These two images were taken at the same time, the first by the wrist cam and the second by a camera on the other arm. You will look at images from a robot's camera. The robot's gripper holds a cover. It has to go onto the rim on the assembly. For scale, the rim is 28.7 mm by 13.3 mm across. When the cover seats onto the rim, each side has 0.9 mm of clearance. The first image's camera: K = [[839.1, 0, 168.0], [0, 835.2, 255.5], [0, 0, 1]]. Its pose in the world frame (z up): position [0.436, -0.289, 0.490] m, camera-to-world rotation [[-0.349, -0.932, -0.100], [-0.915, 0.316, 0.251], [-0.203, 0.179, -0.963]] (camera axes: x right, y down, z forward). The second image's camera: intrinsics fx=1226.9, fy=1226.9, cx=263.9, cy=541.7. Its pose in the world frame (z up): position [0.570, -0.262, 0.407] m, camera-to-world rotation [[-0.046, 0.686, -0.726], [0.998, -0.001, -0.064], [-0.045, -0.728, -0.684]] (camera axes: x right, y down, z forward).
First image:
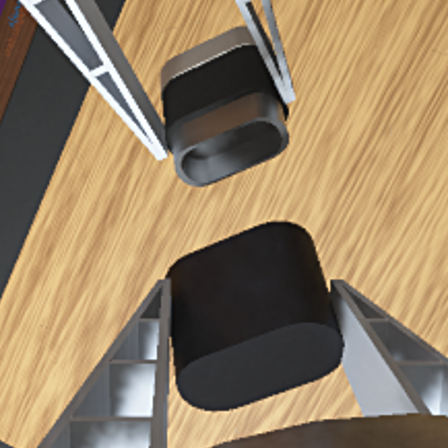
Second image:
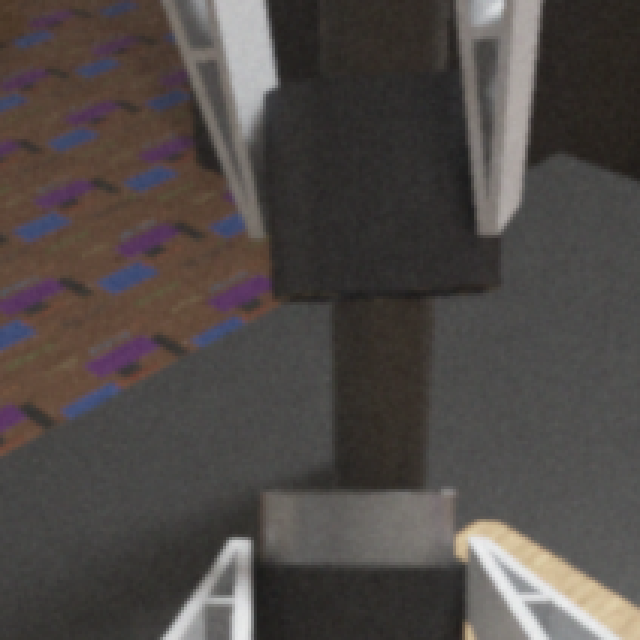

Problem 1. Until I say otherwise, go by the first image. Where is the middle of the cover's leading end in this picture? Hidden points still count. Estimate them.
x=239, y=265
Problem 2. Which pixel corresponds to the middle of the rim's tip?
x=231, y=153
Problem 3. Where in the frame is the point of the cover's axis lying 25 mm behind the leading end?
x=256, y=351
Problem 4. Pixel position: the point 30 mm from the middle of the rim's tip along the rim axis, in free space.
x=246, y=240
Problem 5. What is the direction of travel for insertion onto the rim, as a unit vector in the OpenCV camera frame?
[-0.06, -0.72, 0.69]
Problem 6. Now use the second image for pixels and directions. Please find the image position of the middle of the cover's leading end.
x=385, y=295
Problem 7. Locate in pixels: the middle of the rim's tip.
x=357, y=492
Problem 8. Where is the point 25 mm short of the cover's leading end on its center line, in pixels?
x=379, y=123
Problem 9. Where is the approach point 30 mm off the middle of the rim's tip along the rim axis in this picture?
x=357, y=284
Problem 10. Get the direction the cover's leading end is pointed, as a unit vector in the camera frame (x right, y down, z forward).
[0.05, 0.99, 0.12]
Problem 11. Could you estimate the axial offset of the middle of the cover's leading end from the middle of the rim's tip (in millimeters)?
29.2 mm
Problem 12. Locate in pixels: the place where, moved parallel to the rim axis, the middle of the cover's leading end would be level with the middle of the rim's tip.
x=385, y=489
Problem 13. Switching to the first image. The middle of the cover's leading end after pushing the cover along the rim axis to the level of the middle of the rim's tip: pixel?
x=225, y=180
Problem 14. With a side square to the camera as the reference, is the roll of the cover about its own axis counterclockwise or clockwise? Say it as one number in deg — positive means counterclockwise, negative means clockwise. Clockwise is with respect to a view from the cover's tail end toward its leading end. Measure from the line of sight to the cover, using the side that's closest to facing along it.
15
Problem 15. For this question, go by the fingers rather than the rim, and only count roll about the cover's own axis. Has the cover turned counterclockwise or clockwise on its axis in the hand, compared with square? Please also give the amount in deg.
counterclockwise, 26°
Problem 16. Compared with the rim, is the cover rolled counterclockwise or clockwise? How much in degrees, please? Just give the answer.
clockwise, 1°
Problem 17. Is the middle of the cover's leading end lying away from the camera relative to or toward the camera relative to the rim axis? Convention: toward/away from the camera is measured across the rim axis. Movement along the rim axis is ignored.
away
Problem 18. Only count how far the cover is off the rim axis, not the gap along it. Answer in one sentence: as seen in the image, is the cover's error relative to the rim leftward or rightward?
Its error is leftward.
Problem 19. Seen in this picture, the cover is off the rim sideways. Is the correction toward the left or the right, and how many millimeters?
Toward the right, 2.4 mm
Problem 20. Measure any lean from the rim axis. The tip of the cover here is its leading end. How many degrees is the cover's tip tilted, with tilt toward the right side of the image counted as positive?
-2°
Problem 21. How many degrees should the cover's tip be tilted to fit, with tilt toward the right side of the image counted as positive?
2°
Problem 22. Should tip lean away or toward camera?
toward
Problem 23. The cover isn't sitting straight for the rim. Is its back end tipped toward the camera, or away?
Toward
